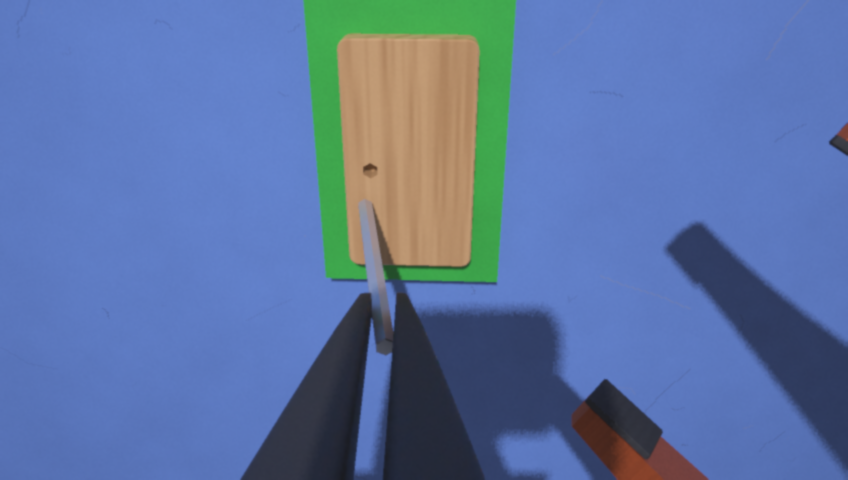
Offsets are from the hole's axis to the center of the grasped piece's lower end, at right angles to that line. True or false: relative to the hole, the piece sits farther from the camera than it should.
True
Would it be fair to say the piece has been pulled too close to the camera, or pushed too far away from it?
pushed
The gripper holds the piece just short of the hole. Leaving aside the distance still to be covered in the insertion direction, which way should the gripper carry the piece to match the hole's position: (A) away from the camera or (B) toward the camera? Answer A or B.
B
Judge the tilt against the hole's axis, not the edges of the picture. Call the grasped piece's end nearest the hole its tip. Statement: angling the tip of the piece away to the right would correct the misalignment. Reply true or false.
true
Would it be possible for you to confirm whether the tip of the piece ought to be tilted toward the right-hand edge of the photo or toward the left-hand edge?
It ought to be tilted toward the right-hand edge.
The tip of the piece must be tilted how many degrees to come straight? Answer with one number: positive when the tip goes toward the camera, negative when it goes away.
+3°
